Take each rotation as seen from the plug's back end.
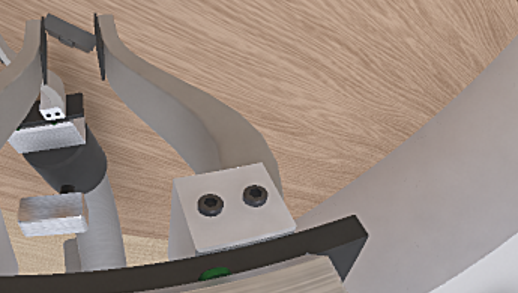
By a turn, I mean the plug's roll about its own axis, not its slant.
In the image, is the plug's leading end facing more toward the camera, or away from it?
Away

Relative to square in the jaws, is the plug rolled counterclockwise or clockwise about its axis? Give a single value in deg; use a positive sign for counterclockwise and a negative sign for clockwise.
-30.1
